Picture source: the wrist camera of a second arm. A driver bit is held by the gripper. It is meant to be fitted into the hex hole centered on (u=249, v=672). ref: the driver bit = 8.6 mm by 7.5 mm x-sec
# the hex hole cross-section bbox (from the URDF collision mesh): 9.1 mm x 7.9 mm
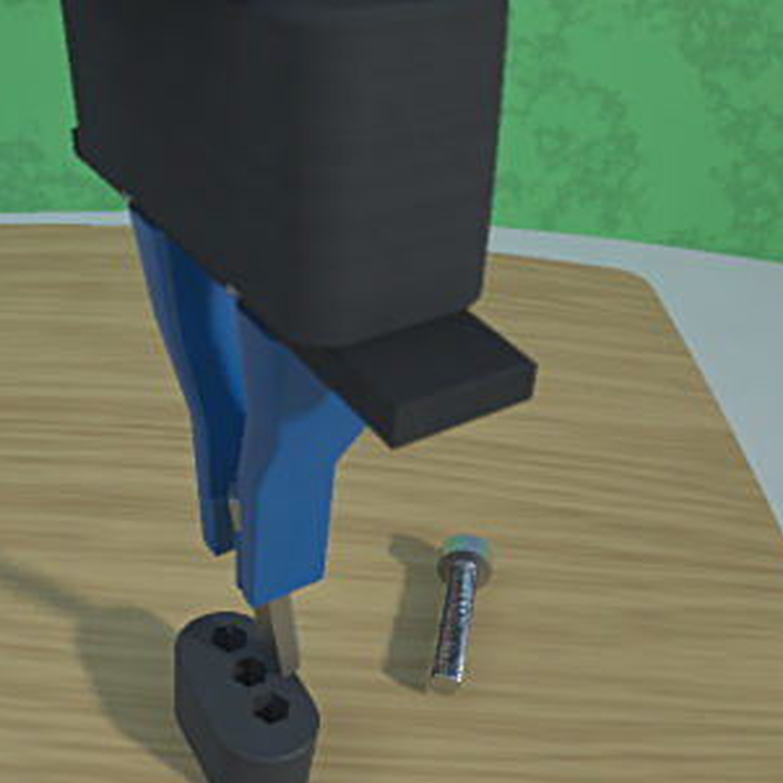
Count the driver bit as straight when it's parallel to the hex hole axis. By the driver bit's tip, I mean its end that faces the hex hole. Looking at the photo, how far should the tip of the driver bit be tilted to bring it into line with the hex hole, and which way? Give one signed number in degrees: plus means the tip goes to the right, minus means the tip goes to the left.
-10°
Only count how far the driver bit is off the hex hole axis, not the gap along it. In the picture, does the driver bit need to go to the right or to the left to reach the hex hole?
It needs to go to the left.
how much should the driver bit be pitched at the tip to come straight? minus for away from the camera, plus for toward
+10°
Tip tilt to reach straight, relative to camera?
10° toward the camera.
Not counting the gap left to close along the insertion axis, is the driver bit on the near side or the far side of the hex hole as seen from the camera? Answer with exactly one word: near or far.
far
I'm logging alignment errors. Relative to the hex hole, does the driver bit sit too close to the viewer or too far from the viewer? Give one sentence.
It sits too far from the viewer.
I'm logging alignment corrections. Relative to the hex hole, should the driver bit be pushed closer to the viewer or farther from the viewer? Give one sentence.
It should be pushed closer to the viewer.
